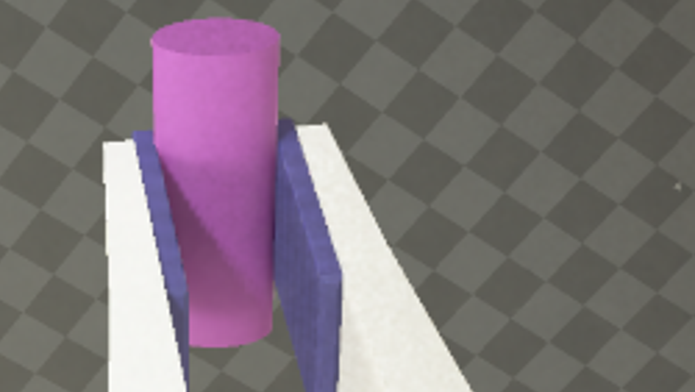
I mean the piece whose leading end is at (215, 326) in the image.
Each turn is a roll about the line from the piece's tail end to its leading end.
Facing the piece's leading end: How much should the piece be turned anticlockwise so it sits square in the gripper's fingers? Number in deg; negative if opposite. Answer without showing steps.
-7
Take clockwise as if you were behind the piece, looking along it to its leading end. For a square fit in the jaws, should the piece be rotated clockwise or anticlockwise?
anticlockwise
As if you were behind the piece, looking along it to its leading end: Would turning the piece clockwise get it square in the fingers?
no
